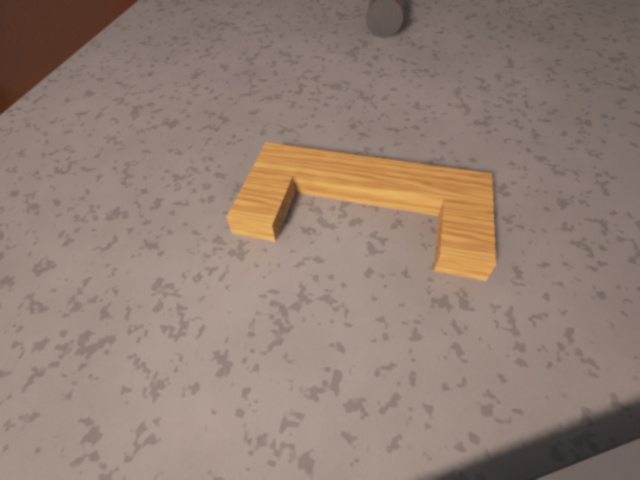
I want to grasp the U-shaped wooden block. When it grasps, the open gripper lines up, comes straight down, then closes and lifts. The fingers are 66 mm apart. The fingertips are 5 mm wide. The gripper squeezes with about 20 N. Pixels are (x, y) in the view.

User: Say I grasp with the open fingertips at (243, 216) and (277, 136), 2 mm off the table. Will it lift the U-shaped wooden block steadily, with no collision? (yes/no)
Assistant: no
